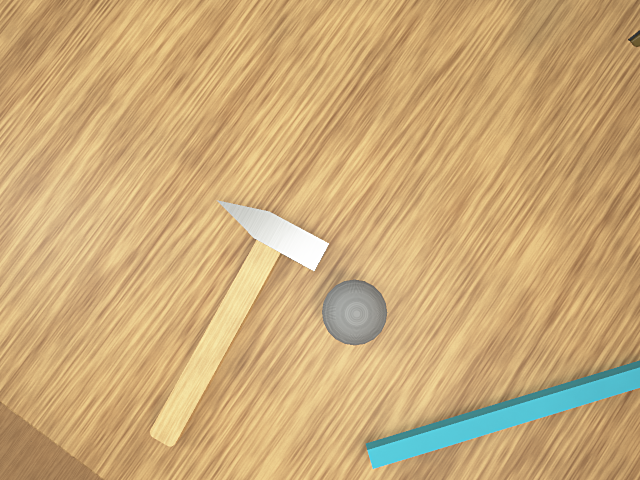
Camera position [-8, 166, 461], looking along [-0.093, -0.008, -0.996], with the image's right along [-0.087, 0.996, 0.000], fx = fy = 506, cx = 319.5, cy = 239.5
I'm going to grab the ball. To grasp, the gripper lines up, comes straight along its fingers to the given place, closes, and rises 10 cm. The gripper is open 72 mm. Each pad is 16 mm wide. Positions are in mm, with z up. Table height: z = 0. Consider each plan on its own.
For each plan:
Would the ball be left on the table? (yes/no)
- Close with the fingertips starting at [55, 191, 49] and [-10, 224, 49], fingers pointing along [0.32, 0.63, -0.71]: yes
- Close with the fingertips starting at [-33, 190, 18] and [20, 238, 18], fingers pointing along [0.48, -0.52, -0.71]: yes
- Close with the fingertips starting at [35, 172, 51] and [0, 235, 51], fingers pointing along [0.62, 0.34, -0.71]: yes
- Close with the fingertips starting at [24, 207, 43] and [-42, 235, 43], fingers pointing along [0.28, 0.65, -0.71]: yes
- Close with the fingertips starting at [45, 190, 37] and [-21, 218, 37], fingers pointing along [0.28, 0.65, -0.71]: no
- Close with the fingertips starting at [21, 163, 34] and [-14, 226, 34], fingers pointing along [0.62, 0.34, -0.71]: no
